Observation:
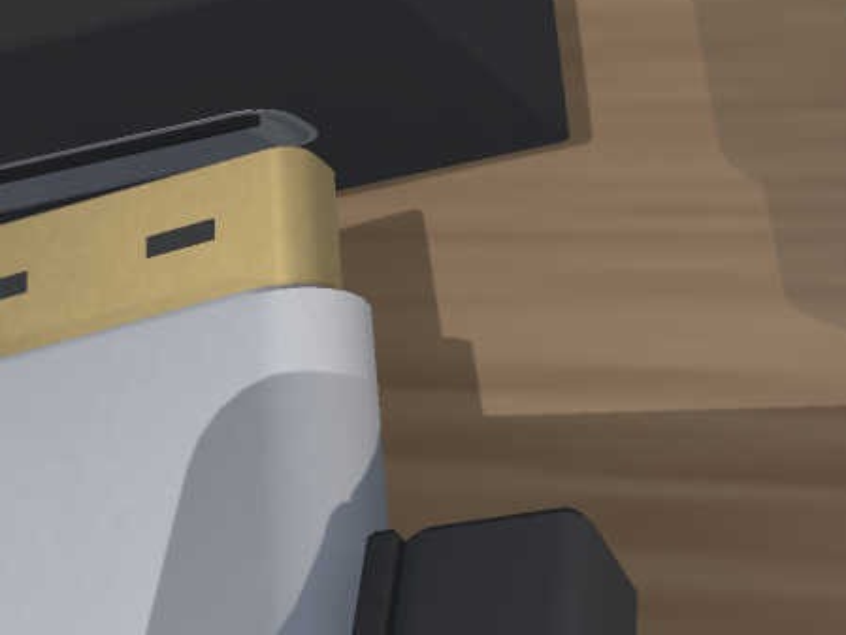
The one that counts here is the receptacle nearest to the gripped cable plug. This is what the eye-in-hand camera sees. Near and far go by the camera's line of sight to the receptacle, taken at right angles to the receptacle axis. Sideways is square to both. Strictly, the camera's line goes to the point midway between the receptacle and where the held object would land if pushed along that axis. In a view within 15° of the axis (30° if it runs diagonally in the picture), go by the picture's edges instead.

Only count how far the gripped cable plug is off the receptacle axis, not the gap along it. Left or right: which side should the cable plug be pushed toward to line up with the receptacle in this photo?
left
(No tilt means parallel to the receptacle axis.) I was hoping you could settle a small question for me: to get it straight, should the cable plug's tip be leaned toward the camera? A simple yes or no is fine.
Yes
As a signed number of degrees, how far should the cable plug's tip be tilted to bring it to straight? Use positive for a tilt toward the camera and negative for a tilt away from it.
+8°
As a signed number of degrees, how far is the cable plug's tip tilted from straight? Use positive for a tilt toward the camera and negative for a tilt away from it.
-8°
